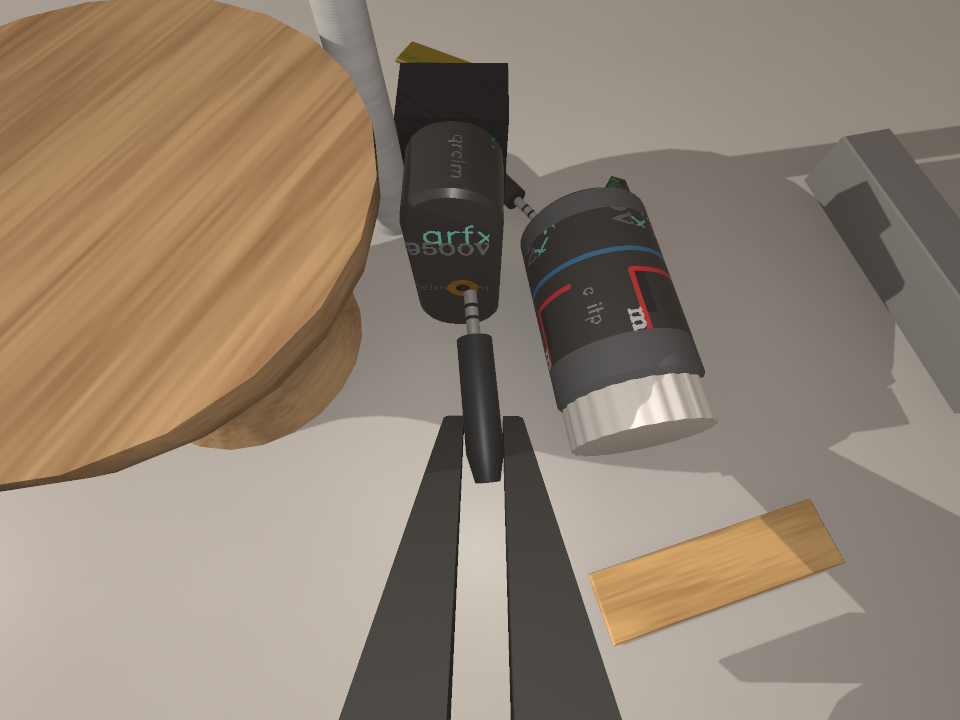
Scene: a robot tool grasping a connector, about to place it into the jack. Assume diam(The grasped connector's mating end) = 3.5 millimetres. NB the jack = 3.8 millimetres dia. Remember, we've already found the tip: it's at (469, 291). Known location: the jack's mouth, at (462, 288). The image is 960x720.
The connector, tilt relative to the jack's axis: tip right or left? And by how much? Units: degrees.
Left, 6°
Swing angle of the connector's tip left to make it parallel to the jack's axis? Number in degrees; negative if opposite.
-6
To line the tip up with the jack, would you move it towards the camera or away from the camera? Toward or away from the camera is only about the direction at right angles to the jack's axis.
Away
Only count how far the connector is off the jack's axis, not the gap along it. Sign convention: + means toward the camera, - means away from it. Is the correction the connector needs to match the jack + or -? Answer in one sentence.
The correction is -.
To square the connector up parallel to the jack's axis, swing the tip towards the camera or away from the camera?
Away
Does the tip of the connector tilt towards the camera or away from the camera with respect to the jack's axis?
Towards
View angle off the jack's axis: 59°
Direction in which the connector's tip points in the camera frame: [-0.09, -0.95, 0.30]
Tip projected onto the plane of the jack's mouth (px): (469, 285)
